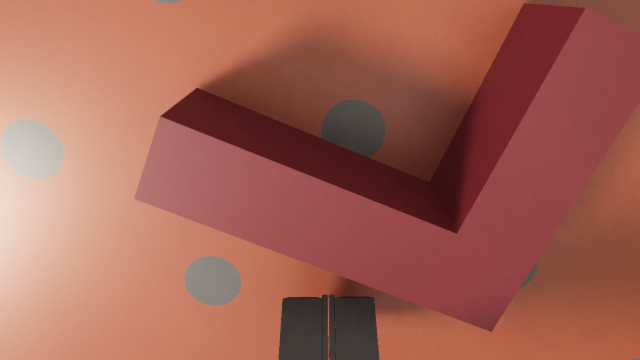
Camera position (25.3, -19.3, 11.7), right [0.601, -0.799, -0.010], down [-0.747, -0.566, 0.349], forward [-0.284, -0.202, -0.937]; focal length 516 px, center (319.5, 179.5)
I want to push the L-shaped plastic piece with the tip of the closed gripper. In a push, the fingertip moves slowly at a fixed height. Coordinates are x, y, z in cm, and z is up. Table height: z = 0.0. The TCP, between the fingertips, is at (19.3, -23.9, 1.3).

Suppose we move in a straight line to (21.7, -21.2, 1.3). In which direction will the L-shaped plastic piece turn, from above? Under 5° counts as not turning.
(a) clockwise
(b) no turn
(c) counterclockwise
a

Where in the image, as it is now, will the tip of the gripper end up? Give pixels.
(296, 185)

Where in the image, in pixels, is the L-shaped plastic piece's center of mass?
(405, 176)

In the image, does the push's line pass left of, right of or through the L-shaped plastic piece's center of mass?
Left of it
